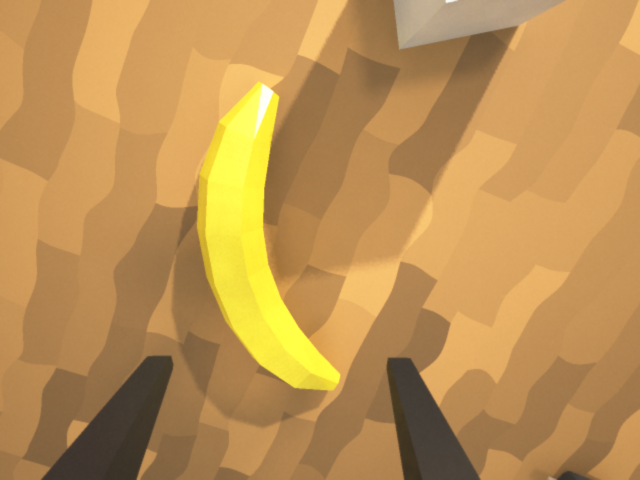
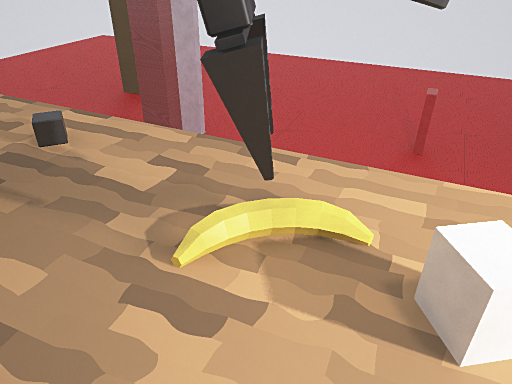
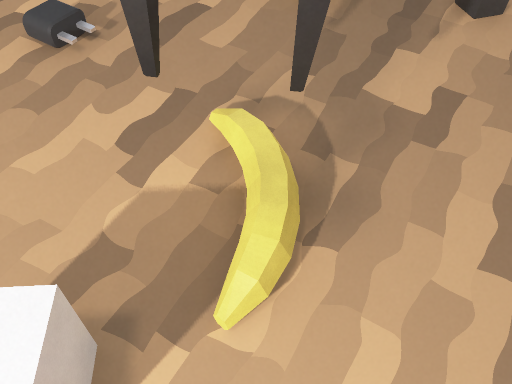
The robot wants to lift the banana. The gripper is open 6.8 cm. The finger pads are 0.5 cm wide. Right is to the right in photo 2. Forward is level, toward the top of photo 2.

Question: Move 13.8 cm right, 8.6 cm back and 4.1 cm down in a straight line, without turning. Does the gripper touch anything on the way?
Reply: Yes
